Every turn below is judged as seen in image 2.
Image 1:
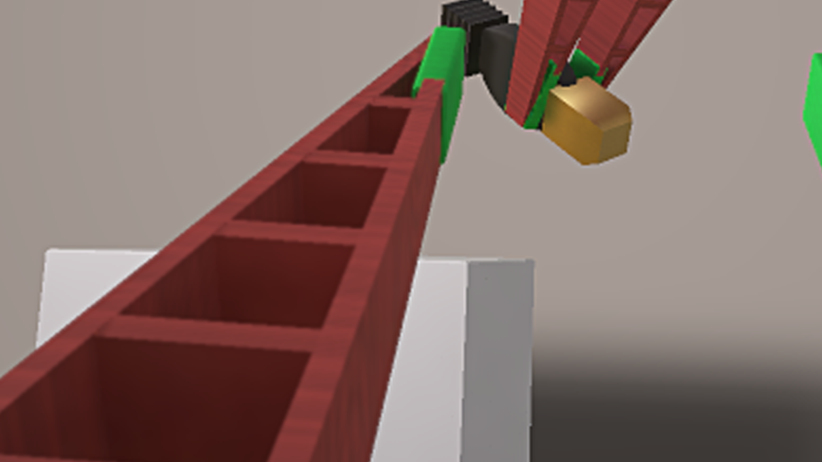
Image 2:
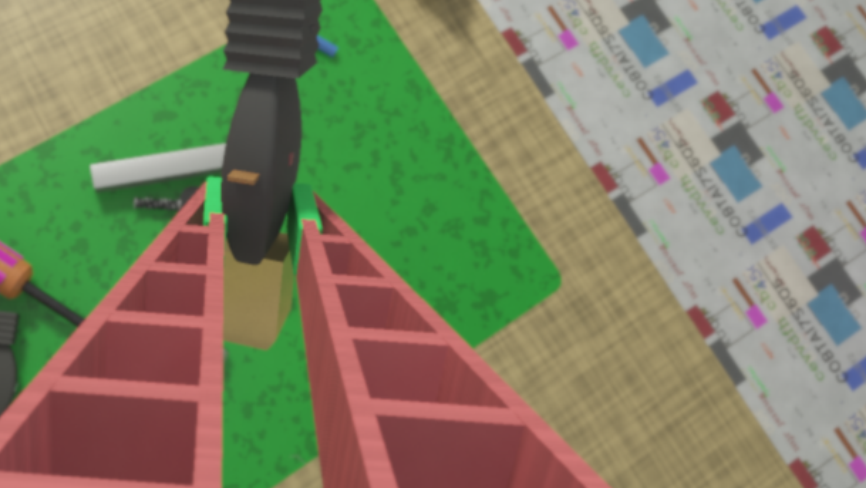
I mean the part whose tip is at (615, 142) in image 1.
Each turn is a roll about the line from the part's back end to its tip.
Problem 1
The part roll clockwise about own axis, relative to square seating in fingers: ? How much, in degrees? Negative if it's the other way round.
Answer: 17
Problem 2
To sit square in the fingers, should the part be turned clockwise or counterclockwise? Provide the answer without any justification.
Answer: counterclockwise
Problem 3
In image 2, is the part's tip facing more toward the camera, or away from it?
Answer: away
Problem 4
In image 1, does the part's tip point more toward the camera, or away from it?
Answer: toward
